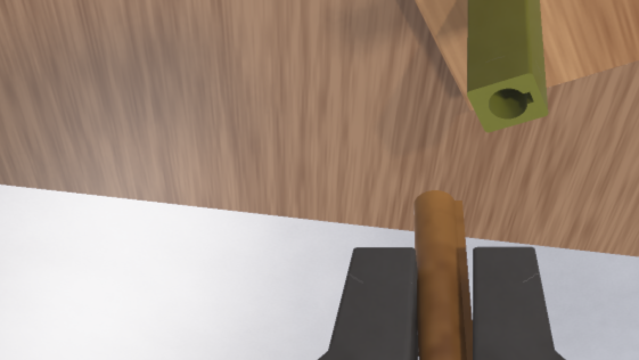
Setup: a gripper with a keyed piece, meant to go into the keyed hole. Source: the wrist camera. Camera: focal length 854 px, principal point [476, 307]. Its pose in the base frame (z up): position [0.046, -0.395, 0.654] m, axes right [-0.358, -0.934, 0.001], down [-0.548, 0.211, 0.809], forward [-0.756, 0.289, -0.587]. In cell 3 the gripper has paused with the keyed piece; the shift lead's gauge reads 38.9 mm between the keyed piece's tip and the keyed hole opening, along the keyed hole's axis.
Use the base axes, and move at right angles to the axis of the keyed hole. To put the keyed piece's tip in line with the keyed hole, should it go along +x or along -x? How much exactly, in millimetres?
-x, 15.6 mm

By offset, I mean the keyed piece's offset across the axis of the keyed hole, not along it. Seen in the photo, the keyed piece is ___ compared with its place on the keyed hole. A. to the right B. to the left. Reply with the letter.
B

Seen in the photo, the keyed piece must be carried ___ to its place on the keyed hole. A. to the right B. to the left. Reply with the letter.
A

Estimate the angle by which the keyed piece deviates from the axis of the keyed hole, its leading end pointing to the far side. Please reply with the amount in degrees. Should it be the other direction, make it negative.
+2.7

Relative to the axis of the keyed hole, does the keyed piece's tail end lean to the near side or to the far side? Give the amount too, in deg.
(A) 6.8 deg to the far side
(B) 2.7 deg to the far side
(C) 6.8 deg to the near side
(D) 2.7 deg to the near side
D

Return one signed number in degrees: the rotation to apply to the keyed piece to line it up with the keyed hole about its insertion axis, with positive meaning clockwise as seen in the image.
-20.7

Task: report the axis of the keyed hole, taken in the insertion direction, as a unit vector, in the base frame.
[0.00, 0.00, -1.00]

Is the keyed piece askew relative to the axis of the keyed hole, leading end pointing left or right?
left

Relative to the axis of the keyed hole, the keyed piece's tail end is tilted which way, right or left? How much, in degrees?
right, 3.9 deg

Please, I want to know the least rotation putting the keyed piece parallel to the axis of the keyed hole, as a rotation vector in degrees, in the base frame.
[-5, -1, 0]

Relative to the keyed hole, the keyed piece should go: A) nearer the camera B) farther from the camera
B

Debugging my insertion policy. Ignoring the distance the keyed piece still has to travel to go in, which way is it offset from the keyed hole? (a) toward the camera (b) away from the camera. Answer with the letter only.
a
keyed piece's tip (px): [434, 205]
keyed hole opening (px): [508, 104]
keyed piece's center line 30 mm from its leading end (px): [442, 350]
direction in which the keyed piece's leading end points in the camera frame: [-0.07, -0.78, 0.62]
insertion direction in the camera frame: [0.00, -0.81, 0.59]
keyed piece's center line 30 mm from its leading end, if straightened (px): [428, 356]
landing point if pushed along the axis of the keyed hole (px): [440, 57]
